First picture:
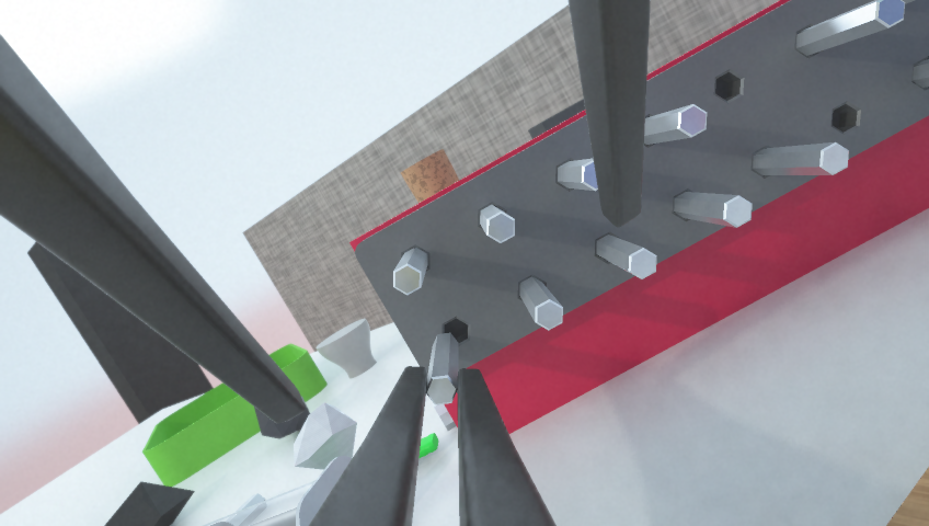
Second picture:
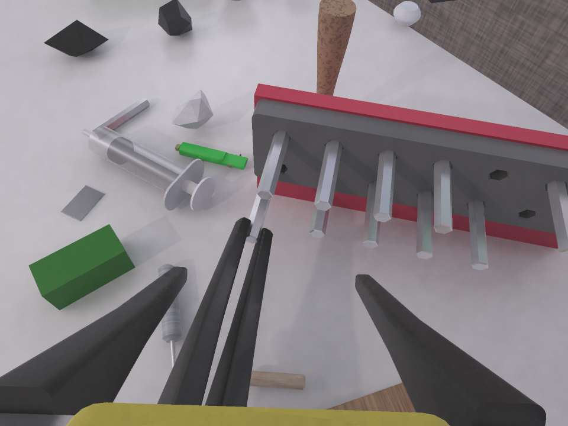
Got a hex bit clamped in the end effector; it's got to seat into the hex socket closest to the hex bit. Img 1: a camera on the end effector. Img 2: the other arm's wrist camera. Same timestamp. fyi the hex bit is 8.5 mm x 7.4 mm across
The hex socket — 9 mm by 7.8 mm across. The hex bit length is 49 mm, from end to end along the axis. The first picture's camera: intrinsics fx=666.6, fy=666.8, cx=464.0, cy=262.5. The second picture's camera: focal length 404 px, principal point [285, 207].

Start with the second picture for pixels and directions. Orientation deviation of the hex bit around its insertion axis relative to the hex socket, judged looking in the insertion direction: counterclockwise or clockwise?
clockwise
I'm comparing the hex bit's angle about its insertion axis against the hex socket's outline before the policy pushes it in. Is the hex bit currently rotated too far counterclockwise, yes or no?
No.
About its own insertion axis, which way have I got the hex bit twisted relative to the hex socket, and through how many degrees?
Clockwise, through 22 degrees.
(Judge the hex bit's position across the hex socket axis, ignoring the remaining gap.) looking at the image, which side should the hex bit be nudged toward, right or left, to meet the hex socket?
right
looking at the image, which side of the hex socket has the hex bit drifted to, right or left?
left
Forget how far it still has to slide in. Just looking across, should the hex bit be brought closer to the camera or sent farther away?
closer
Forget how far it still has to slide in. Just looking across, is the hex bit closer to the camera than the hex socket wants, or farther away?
farther away
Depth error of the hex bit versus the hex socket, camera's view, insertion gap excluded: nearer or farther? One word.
farther
